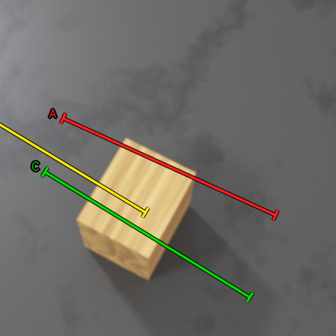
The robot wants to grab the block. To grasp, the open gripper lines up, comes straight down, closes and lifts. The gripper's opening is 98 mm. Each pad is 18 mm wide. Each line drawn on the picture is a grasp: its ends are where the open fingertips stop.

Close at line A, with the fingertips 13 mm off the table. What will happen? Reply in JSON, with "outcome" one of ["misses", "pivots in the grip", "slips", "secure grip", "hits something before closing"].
{"outcome": "secure grip"}
